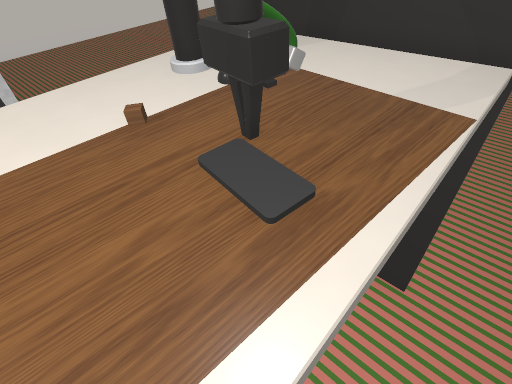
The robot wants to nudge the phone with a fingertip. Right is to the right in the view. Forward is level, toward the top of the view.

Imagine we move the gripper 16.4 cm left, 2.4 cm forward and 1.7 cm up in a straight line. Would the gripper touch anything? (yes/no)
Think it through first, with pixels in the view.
Path of the gripper's tip: (250, 135) to (131, 122)
Height above the table: 0.4 cm to 2.1 cm
Nothing is in the way.
Answer: no
